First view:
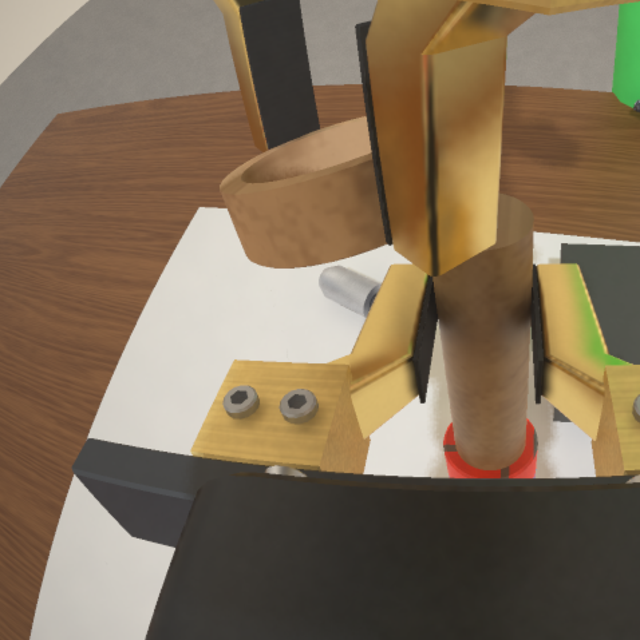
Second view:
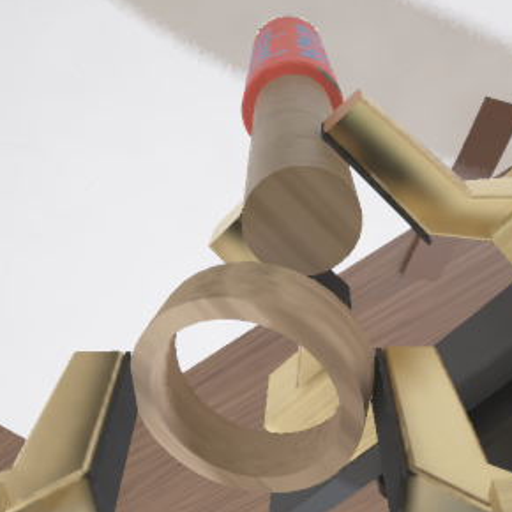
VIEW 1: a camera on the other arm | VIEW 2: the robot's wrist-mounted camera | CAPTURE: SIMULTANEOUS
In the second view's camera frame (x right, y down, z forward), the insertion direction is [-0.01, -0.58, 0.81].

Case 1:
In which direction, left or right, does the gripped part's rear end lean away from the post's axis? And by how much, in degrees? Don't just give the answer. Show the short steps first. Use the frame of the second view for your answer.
Leading end at [262, 362]
10 mm back along its center line: [241, 406]
If it were straight, that would be at [260, 407]
The difference has a component of 18.9 px left
At about 7.84 px/mm, that's 18.9 / 7.84 = 2.4 mm
Its rear end leans asin(2.4 / 10) = 14° that way, so its leading end points right
Answer: Left, 14°

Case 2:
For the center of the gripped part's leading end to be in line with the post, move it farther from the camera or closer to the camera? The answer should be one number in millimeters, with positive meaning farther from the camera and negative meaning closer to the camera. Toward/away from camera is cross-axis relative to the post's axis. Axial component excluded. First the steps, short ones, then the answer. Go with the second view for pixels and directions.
The second view: leading end at [262, 362], post at [302, 222]
The first view: leading end at [353, 210], post at [480, 218]
Let g be the gap along the axis, d the offset away from the second view's camera, and s the offset to the right in the second view
s ≈ -5.7 mm
In the second view it looks 18.7 mm out along the axis: 0.4 g + 0.91 d + 0.07 s = 18.7
In the first view it looks 2.0 mm out along the axis: 0.84 g - 0.36 d - 0.41 s = 2.0
Solving: g = 7.2 mm, d = 17.8 mm
Answer: -17.8

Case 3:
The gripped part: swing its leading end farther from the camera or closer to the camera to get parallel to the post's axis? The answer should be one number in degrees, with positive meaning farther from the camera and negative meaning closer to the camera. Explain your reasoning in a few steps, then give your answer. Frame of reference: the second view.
Leading end at [262, 362]
10 mm back along its center line: [241, 406]
If it were straight, that would be at [260, 407]
The difference has a component of 0.4 px farther from the camera
At about 6.14 px/mm, that's 0.4 / 6.14 = 0.1 mm
Its rear end leans asin(0.1 / 10) = 1° that way, so its leading end points closer to the camera
Answer: +1

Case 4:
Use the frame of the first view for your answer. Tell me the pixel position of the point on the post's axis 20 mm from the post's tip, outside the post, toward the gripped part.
[475, 94]

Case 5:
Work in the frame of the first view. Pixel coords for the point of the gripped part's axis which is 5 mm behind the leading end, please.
[342, 176]

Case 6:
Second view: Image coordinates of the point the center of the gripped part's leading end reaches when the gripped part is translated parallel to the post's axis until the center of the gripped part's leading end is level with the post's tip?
[262, 334]

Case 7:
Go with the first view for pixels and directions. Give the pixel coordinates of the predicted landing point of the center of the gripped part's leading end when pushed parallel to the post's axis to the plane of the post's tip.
[362, 253]
